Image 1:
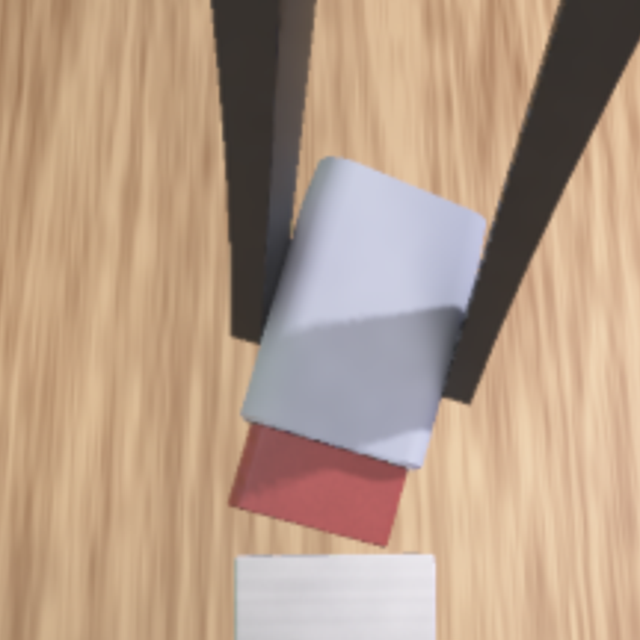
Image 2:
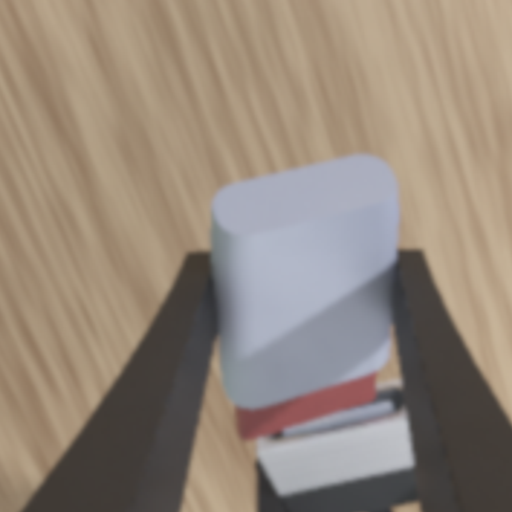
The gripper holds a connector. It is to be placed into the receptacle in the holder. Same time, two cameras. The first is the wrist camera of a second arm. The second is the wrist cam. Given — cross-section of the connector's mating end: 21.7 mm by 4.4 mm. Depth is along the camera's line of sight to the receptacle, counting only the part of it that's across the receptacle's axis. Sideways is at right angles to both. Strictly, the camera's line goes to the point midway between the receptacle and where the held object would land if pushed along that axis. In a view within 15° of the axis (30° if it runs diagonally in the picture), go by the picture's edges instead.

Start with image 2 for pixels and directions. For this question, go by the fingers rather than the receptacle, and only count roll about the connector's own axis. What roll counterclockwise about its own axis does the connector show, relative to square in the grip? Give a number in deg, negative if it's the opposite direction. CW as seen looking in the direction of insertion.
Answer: 19
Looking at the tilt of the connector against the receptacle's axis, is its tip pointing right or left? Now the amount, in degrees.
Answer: left, 15 degrees
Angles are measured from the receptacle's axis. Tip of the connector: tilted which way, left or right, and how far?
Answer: 15° to the left
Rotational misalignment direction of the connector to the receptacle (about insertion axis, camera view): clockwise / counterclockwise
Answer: counterclockwise
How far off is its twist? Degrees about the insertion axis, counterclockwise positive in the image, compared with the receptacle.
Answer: +18
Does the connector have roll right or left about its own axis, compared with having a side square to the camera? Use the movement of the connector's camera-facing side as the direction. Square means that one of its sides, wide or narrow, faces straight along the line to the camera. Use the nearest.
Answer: right
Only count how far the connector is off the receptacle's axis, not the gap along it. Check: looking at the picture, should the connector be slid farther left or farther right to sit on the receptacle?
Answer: Farther right
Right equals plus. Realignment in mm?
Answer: 3.7 mm
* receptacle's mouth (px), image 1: (335,554)
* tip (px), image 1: (308,527)
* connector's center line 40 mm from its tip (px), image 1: (390,239)
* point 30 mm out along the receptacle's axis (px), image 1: (335,330)
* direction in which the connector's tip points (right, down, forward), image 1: [-0.26, 0.96, -0.07]
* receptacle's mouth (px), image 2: (335,413)
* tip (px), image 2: (306,410)
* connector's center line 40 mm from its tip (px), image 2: (306,228)
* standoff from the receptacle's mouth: 0.37 cm
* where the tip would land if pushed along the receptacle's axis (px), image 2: (313,424)
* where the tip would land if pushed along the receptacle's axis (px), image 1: (308,555)
